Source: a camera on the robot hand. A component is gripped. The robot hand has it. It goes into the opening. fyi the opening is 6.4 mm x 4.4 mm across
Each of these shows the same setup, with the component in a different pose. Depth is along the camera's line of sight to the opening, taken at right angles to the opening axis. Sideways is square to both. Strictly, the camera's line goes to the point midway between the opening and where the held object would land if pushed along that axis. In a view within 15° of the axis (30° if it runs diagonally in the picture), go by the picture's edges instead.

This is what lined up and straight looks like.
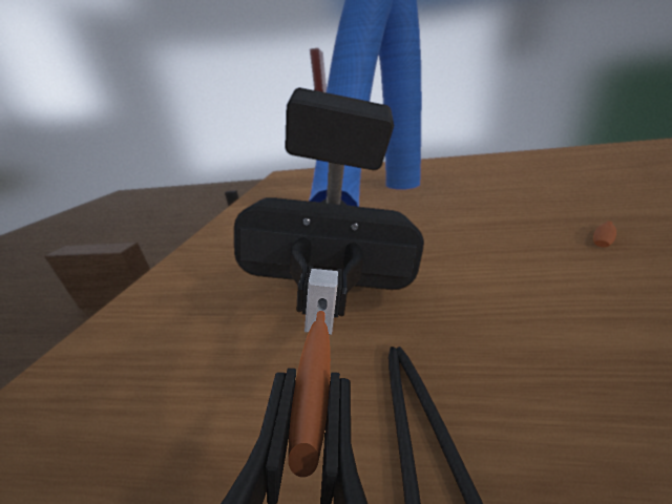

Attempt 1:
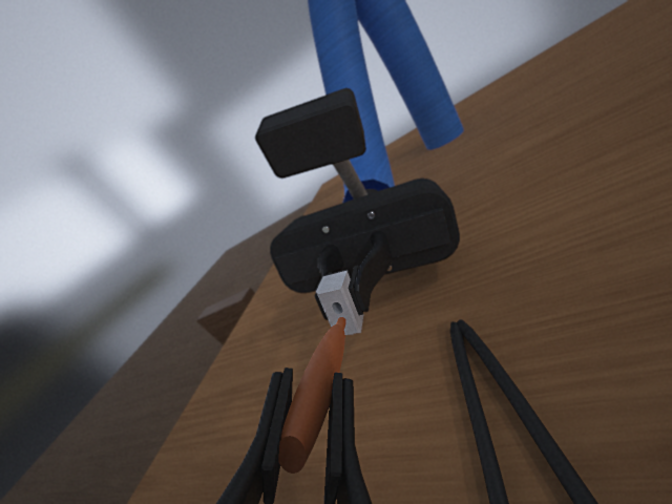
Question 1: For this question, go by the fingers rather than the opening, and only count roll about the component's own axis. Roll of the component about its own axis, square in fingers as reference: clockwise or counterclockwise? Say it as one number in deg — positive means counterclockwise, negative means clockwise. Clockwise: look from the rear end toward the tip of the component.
-1
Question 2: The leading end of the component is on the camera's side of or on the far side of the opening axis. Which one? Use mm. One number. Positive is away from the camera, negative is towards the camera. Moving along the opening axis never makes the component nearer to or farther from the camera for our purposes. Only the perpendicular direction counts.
-2
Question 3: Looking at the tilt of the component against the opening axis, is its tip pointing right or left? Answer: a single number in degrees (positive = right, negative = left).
+3
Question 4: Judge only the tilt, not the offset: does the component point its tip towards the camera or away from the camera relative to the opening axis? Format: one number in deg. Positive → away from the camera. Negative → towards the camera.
+7
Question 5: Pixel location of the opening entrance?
(337, 308)
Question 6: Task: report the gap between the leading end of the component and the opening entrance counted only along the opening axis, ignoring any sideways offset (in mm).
12

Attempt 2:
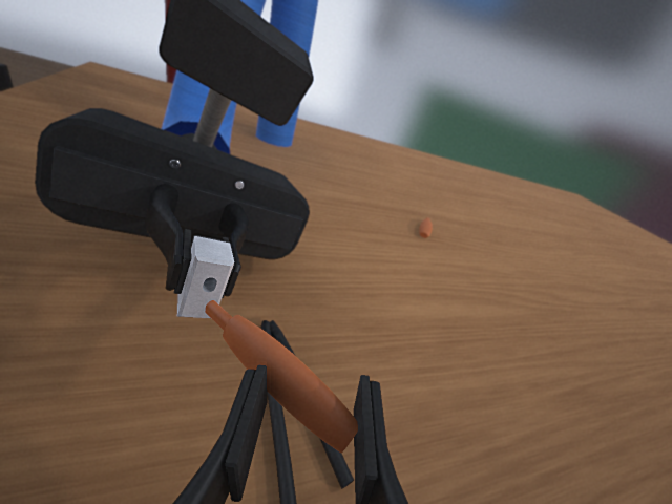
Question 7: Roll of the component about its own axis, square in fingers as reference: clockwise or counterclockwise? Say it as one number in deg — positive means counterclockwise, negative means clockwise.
-25
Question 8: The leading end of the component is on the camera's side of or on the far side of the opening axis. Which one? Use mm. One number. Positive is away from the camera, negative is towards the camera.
+2
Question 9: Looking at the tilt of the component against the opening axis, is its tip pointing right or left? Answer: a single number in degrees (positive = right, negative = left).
-32
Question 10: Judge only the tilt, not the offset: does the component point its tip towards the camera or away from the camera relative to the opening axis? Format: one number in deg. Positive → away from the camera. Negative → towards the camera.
-14
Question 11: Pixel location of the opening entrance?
(209, 285)
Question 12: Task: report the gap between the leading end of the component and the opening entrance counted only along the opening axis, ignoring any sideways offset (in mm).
10

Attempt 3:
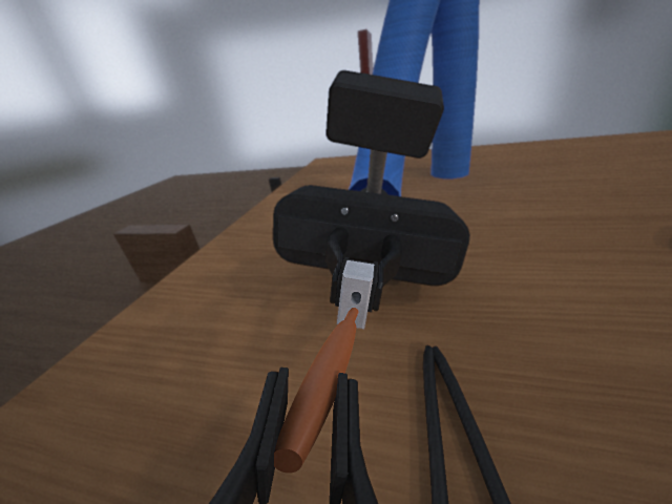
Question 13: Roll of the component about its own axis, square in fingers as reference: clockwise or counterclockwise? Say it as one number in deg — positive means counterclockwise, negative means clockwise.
-26
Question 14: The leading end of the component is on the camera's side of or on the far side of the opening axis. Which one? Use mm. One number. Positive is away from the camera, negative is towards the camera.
+1
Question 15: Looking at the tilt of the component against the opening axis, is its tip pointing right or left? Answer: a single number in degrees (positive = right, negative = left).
+9
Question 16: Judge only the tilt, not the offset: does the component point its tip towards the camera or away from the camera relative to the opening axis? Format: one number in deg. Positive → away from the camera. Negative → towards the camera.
-4
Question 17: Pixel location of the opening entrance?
(356, 298)
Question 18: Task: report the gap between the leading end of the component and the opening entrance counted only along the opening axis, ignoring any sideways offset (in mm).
10

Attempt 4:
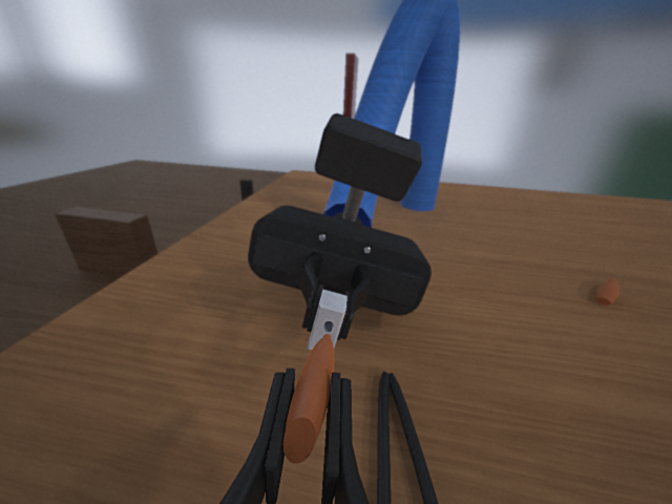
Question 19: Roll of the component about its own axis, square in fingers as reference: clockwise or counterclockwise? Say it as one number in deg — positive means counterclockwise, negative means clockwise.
-10
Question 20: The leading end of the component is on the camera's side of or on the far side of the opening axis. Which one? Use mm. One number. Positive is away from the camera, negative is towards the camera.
-3
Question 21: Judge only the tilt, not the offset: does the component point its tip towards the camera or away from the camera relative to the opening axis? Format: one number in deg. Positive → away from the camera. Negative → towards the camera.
+14
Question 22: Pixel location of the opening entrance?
(328, 326)
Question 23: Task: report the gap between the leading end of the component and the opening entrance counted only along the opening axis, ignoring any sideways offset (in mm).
14

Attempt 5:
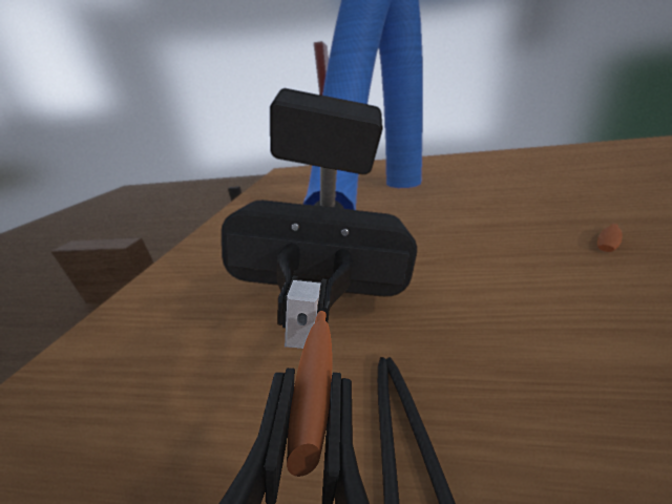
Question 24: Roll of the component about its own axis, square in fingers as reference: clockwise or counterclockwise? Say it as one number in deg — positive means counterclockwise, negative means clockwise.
-17
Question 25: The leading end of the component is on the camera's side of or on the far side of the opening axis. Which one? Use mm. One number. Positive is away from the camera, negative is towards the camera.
-5
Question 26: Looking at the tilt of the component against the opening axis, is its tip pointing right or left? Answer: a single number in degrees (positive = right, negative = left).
-1
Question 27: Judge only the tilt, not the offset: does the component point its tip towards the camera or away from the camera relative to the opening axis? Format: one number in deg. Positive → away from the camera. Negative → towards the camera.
+1
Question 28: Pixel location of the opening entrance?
(302, 319)
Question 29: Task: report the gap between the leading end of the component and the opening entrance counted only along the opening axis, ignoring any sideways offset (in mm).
2

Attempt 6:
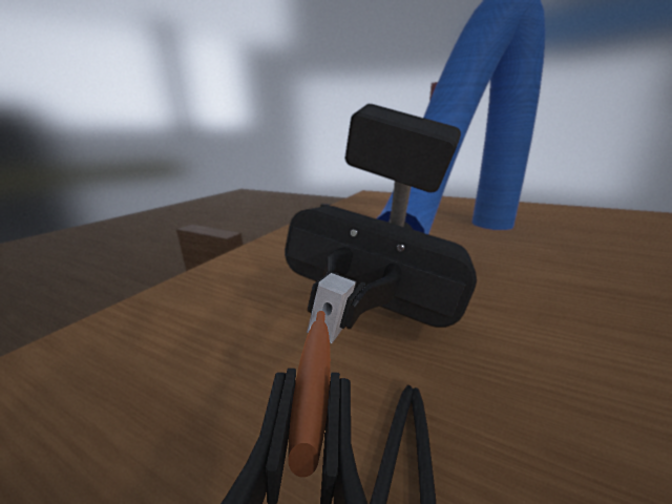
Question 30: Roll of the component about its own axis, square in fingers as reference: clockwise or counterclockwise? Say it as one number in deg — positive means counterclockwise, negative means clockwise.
0
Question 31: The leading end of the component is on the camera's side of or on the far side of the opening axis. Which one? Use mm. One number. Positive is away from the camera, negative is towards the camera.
0
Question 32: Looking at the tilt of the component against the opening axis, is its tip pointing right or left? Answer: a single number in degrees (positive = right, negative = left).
-19
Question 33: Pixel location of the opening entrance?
(327, 309)
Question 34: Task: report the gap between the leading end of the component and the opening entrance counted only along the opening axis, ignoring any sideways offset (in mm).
8

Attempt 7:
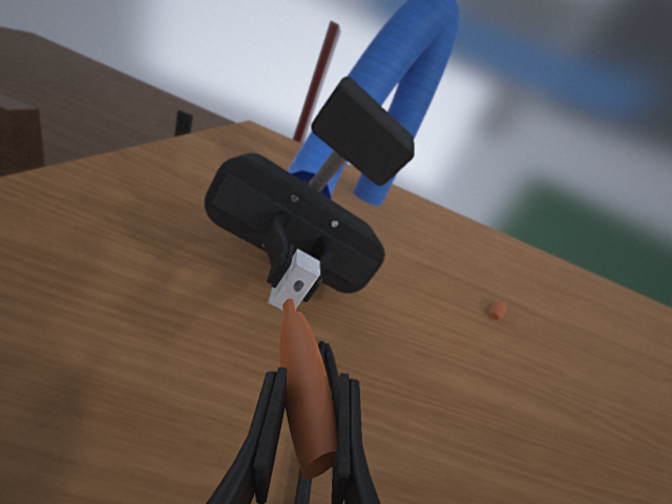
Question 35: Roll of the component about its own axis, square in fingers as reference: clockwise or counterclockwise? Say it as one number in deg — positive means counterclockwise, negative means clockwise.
-32
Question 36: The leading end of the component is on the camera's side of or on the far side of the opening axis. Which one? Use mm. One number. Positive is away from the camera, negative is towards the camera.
-2
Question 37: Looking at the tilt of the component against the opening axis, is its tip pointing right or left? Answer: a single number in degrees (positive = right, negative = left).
-12
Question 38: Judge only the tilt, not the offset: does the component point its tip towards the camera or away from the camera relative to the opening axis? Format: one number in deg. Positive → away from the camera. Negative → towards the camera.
-5
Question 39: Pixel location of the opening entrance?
(298, 286)
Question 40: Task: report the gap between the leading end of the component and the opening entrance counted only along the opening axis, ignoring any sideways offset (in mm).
19
